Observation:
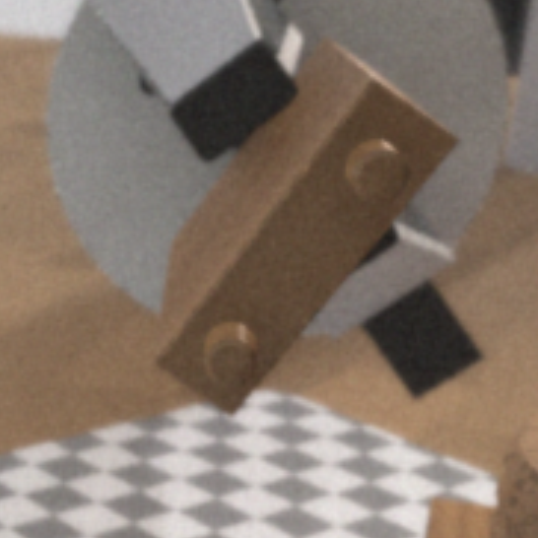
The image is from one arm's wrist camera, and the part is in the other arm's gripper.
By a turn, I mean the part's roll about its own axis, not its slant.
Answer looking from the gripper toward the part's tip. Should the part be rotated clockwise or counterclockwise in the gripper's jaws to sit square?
counterclockwise
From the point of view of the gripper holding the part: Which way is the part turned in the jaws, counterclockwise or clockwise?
clockwise
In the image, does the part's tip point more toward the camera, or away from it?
toward
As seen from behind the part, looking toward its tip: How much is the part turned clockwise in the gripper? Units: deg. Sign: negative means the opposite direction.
18
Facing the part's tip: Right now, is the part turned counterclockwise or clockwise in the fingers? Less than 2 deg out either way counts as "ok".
counterclockwise
